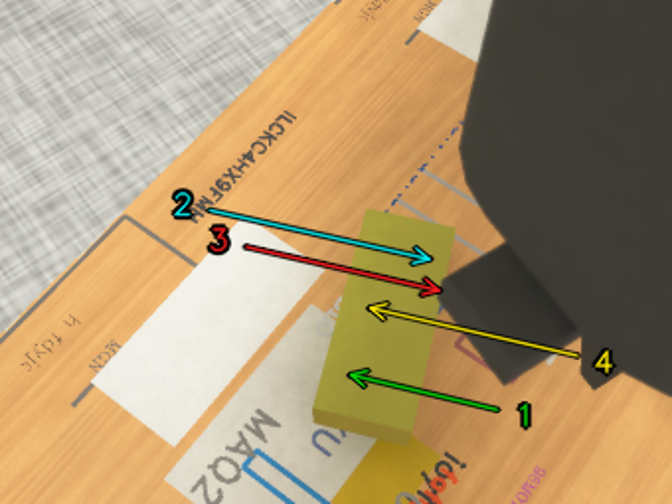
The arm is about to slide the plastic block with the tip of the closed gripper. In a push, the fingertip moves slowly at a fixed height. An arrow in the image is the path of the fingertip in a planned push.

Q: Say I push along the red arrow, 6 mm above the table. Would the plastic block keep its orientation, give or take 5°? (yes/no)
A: no
